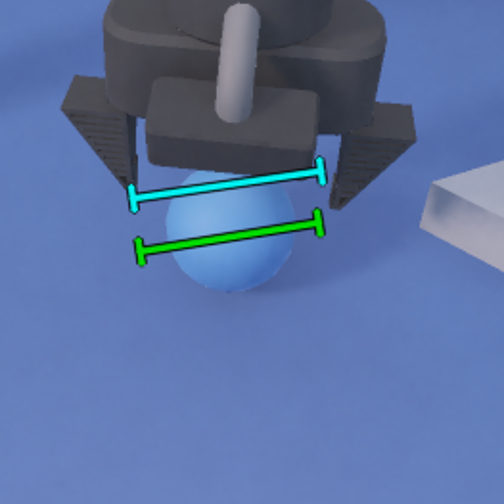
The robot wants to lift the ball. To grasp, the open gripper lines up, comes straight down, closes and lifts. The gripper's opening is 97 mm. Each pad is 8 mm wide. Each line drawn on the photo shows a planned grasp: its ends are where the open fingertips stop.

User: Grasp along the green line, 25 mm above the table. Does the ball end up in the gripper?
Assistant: Yes.
